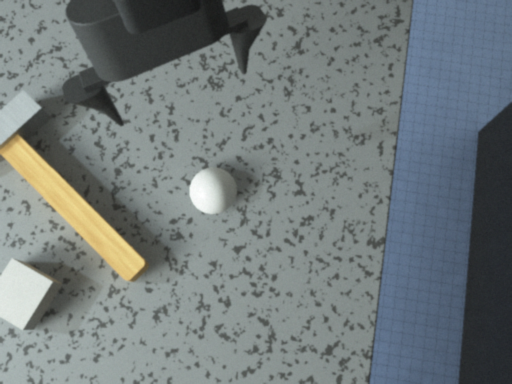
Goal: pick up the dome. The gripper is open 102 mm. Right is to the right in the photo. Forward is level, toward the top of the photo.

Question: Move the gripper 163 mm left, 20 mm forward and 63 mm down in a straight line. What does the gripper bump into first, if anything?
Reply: Nothing
